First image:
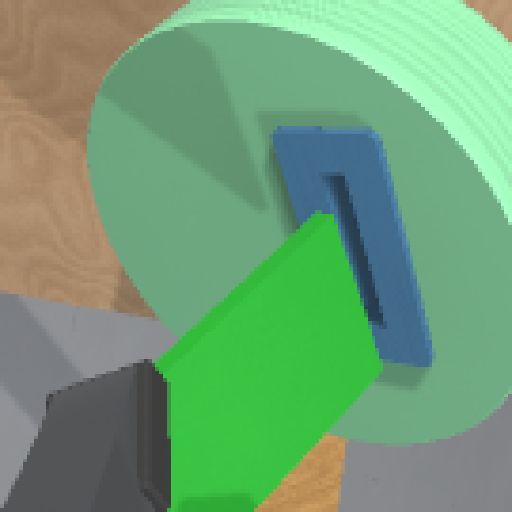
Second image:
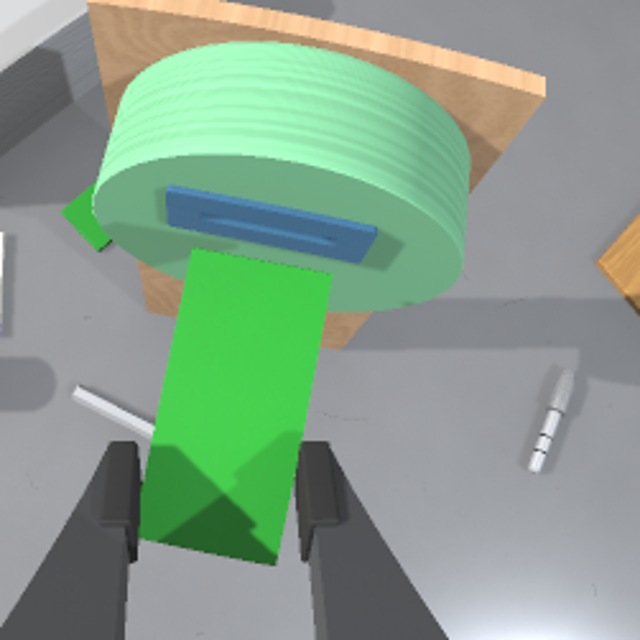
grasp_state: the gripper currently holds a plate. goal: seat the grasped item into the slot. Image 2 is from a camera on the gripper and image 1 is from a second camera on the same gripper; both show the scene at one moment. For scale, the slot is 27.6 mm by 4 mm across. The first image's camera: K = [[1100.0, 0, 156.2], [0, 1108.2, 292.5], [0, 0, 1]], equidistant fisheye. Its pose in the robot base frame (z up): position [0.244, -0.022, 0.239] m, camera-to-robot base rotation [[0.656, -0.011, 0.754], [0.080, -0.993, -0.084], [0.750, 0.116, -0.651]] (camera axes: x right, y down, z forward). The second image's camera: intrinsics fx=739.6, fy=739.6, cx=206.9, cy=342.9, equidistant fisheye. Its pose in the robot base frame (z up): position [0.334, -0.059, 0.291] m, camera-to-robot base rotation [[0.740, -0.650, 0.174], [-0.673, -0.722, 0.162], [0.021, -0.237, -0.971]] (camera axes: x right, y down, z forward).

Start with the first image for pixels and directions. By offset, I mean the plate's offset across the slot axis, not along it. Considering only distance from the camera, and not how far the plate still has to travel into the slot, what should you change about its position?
Move it farther from the camera
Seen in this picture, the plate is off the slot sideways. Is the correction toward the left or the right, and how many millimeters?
Toward the left, 3.2 mm
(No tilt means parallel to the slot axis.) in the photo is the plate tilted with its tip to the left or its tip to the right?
right
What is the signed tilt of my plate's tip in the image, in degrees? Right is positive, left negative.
5°
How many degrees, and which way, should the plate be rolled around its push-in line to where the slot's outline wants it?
3° clockwise.
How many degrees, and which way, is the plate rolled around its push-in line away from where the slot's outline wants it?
3° counterclockwise.
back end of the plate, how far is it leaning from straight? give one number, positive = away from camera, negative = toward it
+5°
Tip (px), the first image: [352, 293]
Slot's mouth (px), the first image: [354, 254]
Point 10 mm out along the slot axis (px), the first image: [321, 295]
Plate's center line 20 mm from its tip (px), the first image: [264, 383]
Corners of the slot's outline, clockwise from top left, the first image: [320, 172], [343, 174], [386, 329], [364, 325]
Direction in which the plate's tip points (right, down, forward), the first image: [0.66, -0.58, 0.48]
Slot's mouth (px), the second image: [268, 228]
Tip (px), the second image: [262, 261]
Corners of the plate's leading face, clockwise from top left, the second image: [192, 246], [332, 273], [331, 277], [193, 250]
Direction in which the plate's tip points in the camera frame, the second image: [0.20, -0.97, 0.12]
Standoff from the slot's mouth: 8.7 mm
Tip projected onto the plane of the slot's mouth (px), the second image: [270, 220]
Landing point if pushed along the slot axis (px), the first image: [380, 256]
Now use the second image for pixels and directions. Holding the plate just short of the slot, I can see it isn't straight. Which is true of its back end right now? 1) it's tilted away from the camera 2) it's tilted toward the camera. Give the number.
1
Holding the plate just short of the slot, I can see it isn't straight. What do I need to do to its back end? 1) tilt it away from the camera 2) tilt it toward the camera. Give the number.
2
